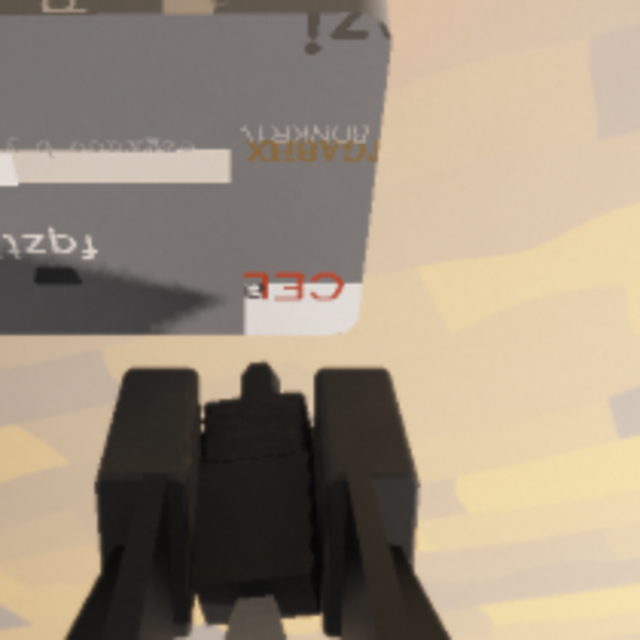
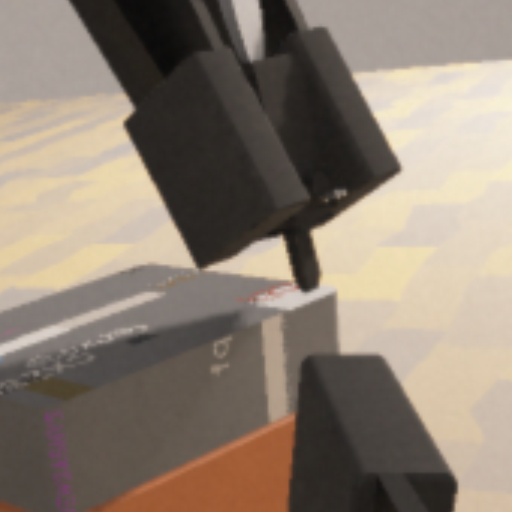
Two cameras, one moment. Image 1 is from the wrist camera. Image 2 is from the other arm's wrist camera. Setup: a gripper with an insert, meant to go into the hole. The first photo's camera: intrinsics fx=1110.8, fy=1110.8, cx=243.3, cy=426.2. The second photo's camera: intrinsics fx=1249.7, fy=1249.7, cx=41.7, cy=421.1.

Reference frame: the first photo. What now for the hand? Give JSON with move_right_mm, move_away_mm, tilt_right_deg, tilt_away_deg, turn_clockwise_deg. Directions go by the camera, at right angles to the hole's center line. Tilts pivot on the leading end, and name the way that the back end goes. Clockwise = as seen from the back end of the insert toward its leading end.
{"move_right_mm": -27.2, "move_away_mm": -12.7, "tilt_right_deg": 2, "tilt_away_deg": 12, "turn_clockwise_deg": 10}
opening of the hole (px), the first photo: (56, 275)
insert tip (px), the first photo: (259, 366)
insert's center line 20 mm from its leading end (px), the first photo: (257, 475)
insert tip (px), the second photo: (310, 291)
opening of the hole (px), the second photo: (140, 338)
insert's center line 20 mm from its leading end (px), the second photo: (281, 176)
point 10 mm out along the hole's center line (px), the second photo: (134, 281)
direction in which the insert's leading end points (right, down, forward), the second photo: [0.27, 0.95, 0.17]
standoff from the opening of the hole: 3 mm
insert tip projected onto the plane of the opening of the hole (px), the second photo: (311, 308)
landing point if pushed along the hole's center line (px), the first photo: (258, 348)

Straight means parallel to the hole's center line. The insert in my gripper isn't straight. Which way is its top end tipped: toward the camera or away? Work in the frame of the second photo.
Away from the camera.

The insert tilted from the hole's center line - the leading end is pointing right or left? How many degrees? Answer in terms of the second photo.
9° right

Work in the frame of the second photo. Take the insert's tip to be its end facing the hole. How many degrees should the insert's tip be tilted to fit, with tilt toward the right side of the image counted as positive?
-9°
